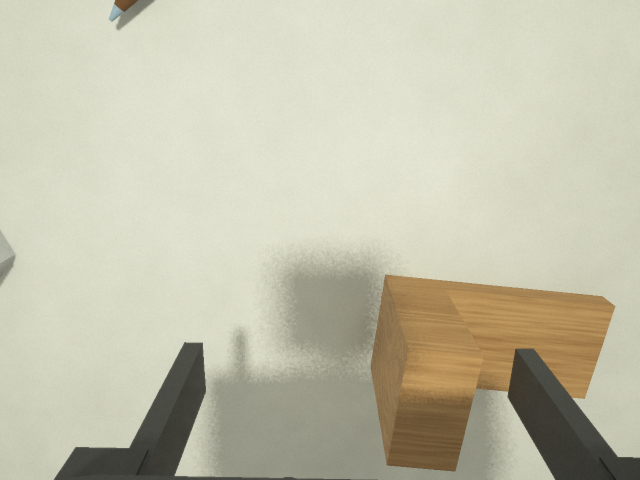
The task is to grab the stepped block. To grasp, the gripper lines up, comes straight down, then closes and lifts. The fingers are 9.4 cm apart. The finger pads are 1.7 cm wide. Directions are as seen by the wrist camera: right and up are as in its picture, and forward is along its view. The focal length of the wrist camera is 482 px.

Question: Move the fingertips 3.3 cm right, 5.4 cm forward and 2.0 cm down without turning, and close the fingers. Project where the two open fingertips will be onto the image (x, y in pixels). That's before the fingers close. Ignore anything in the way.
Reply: (313, 377) and (536, 382)

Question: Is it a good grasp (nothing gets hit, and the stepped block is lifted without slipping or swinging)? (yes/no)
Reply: yes

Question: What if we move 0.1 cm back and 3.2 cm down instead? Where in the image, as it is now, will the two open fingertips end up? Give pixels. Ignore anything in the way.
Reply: (204, 469) and (511, 475)

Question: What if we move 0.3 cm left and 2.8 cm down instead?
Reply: (195, 456) and (499, 461)
